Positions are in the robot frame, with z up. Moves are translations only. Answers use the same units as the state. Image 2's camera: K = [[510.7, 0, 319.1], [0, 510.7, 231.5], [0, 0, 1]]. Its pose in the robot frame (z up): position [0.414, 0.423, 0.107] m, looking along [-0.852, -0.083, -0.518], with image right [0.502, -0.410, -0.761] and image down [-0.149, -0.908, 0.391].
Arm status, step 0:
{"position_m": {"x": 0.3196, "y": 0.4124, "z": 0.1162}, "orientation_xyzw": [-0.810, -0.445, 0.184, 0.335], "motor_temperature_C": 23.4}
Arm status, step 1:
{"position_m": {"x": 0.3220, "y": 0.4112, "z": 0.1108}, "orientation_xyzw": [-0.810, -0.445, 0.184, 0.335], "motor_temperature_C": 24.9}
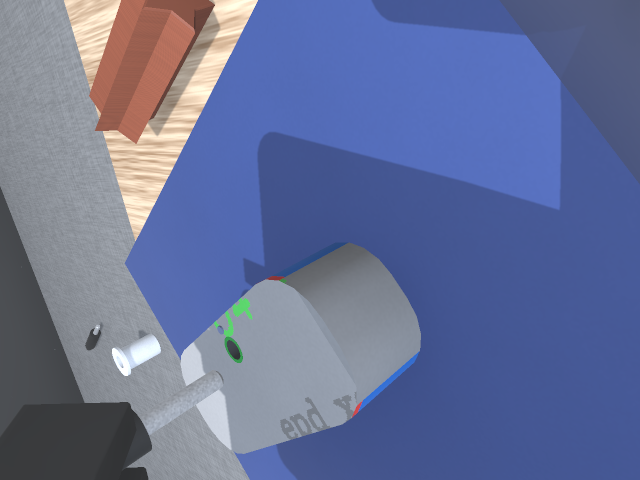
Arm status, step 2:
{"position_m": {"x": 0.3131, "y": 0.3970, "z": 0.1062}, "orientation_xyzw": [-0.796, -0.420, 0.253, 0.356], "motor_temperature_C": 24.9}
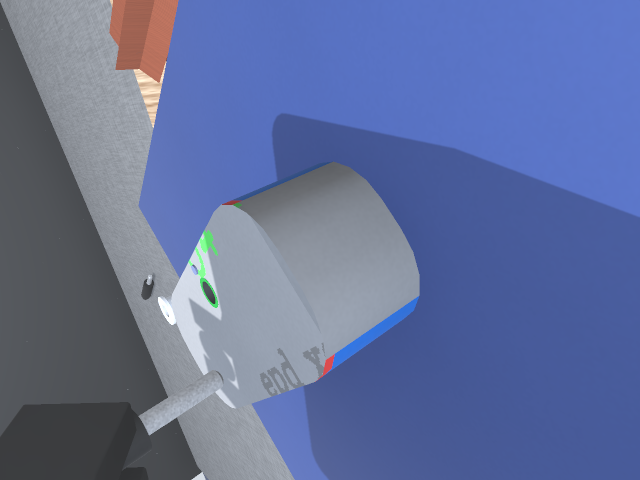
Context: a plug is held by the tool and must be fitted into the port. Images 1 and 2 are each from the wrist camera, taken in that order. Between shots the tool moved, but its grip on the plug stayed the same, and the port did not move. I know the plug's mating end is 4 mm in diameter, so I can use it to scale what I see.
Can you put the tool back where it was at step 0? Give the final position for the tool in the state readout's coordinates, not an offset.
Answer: {"x": 0.3196, "y": 0.4124, "z": 0.1162}
